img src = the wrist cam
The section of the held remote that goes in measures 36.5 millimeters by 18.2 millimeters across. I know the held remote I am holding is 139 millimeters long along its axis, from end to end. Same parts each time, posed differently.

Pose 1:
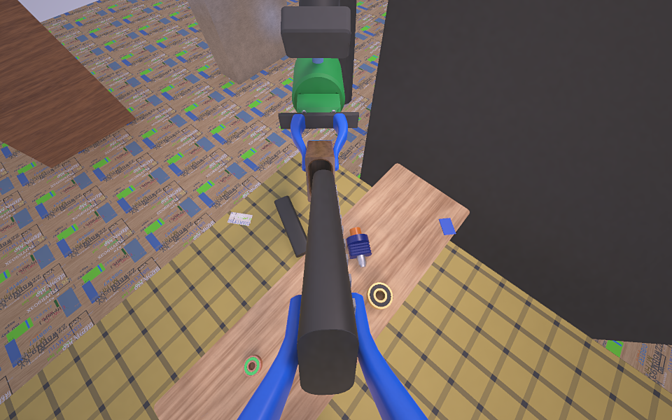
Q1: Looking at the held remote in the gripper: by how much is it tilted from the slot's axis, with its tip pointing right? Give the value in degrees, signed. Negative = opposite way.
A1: +1

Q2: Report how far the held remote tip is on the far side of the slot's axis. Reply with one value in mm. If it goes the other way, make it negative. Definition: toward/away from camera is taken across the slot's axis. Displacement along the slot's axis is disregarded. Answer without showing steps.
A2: +3.6

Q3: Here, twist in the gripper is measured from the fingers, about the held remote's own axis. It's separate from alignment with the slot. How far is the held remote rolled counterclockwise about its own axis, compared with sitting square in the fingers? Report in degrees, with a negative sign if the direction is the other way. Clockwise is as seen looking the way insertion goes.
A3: -2
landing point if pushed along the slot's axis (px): (323, 184)

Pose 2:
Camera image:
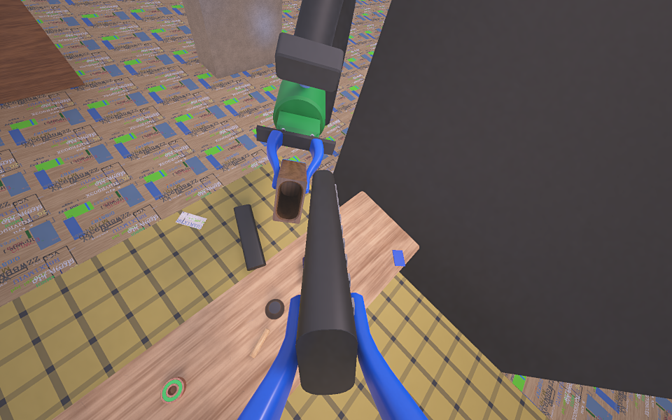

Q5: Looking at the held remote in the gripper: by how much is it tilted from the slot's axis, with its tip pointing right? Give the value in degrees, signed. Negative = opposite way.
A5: +4

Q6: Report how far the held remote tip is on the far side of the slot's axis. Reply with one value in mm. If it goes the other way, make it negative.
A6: -13.4

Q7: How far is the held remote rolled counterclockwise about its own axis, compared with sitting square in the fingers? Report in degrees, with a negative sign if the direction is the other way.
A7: 0
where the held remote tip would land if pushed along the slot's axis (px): (323, 187)

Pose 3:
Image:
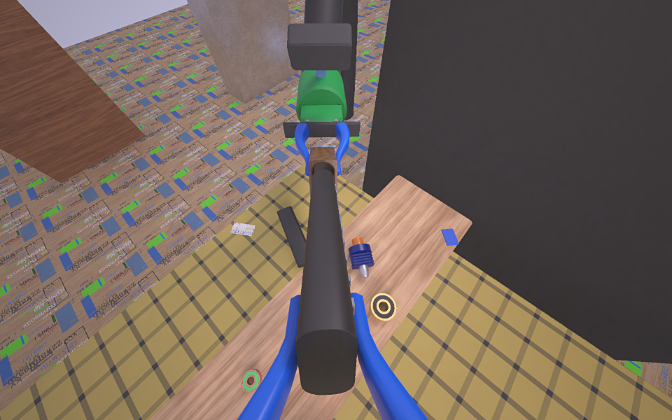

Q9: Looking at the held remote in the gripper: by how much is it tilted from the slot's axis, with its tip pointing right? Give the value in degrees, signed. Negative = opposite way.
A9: 0

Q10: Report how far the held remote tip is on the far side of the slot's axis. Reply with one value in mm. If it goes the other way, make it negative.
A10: 0.0

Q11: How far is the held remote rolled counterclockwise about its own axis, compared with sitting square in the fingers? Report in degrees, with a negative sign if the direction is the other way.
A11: 0
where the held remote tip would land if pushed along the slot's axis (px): (323, 183)

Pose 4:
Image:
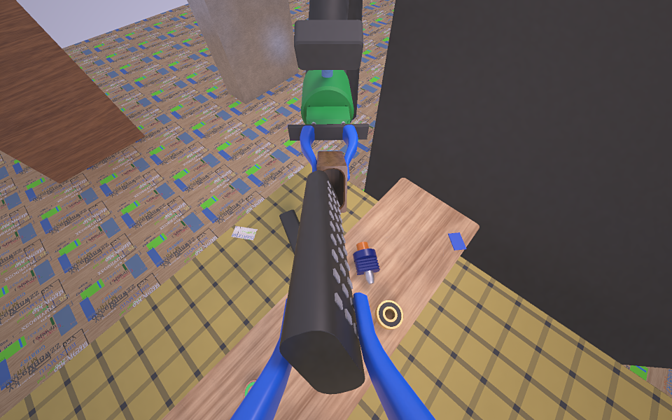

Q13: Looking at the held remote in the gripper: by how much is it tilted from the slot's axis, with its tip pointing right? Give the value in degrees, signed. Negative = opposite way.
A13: 0

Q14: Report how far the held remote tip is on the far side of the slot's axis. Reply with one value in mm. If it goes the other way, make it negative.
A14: -1.1

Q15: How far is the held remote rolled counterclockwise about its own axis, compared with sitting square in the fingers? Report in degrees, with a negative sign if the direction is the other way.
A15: +23
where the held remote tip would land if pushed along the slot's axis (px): (322, 190)
